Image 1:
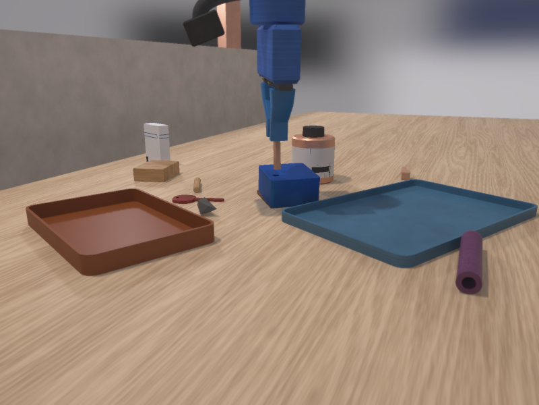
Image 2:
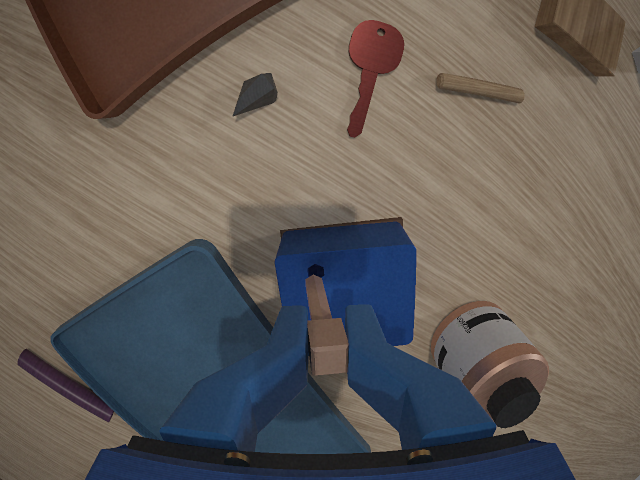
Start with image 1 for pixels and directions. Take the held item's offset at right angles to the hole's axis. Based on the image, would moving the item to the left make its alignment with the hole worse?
No
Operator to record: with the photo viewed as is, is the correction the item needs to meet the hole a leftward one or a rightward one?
Leftward
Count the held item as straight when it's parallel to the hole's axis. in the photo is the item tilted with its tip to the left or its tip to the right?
right
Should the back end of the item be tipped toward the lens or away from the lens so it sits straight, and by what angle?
Toward the lens, 6°
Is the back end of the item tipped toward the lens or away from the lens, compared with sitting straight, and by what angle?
Away from the lens, 6°
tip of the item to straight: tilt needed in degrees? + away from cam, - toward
+6°
